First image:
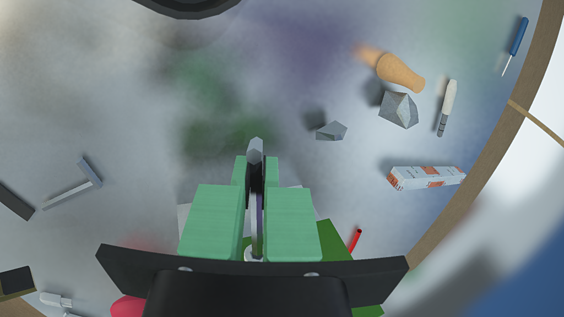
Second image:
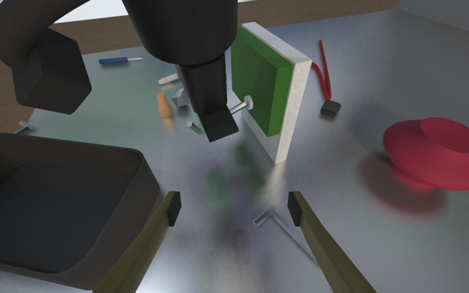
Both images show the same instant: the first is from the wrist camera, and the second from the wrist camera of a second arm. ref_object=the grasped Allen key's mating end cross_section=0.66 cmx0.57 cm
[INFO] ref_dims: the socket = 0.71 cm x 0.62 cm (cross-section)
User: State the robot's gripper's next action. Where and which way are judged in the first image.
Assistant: Swing the grasped Allen key's back end 4 deg right and 23 deg closer to the camera, pivoting on its tip. Twist it 18 deg counterclockwise, as seen from its back end. Then push it straight in.
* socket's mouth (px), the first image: [257, 253]
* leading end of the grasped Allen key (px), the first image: [257, 252]
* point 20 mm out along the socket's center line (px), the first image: [258, 233]
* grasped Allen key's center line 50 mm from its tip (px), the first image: [256, 164]
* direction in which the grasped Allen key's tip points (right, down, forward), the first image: [-0.03, 0.96, 0.26]
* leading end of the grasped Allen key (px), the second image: [245, 103]
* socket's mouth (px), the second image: [246, 103]
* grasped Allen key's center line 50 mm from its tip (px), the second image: [205, 126]
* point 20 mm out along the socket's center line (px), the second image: [229, 107]
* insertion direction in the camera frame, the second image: [0.92, -0.29, 0.24]
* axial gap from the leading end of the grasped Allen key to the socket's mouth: 0.0013 m
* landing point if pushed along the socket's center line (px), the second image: [246, 103]
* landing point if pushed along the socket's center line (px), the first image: [257, 254]
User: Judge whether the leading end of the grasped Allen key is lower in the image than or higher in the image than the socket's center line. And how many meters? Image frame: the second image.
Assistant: 0.0000 m
